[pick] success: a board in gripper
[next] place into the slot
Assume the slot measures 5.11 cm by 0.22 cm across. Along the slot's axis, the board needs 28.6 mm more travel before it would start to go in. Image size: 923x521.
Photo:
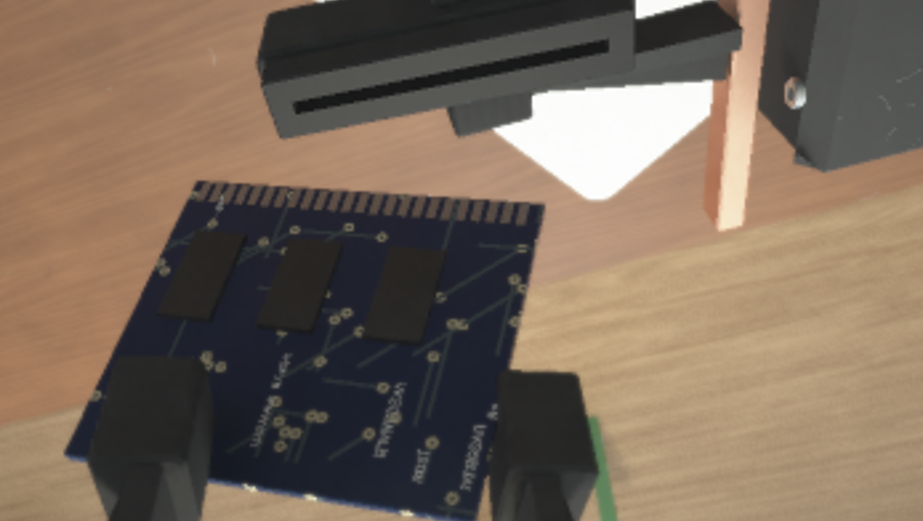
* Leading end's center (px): (362, 194)
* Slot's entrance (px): (448, 77)
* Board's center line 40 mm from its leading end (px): (270, 451)
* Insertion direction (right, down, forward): [-0.04, -0.75, 0.66]
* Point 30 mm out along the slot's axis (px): (458, 182)
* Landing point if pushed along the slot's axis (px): (366, 93)
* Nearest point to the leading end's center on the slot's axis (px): (458, 177)
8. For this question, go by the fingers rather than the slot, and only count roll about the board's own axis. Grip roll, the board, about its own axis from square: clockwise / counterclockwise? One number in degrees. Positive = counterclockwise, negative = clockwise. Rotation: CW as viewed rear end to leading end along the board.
15
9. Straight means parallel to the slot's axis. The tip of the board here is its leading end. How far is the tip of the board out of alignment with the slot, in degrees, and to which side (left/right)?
15 degrees, right
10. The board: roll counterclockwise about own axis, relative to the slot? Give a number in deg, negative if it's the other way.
-3
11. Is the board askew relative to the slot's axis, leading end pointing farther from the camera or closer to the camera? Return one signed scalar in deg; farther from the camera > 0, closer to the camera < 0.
-14
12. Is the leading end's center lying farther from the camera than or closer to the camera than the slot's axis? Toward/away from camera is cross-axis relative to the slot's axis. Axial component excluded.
Farther
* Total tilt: 21°
